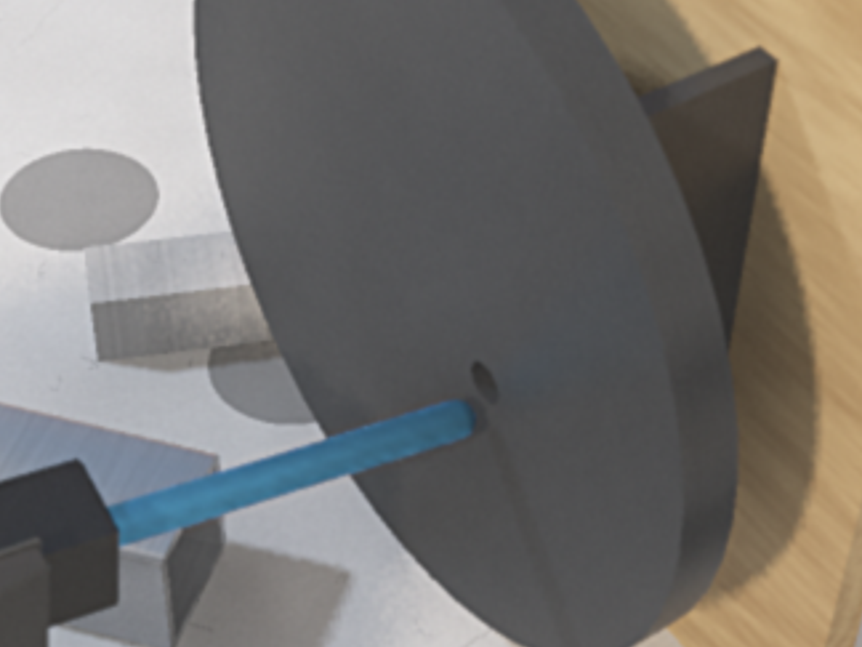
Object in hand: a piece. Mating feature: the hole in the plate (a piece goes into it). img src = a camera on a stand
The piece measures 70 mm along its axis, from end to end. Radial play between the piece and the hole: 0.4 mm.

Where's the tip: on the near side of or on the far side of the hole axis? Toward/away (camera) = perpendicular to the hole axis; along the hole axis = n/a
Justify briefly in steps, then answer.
Tip at [473, 414], hole at [484, 382]
Gap along the axis ≈ 1.7 mm
Pushed straight in, it lands at [485, 408]
Its miss has a component of 10.8 px to the far side
Scale that way ≈ 3.66 px/mm
Offset = 10.8 / 3.66 = 3.0 mm
=> far side
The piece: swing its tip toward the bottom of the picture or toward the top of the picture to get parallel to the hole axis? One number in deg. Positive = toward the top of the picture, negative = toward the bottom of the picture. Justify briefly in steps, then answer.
Tip at [473, 414]
30 mm back along its center line: [231, 489]
If it were straight, that would be at [246, 527]
The difference has a component of 39.8 px toward the top of the picture
At about 9.27 px/mm, that's 39.8 / 9.27 = 4.3 mm
Its back end leans asin(4.3 / 30) = 8° that way, so its tip points toward the bottom of the picture
=> +8
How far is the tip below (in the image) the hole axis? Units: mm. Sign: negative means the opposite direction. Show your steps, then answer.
Tip at [473, 414], hole at [484, 382]
Gap along the axis ≈ 1.7 mm
Pushed straight in, it lands at [485, 408]
Its miss has a component of 23.1 px toward the bottom of the picture
Scale that way ≈ 8.72 px/mm
Offset = 23.1 / 8.72 = 2.6 mm
=> +2.6
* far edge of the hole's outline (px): [476, 387]
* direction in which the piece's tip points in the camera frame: [0.85, -0.24, 0.47]
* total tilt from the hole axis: 8 degrees
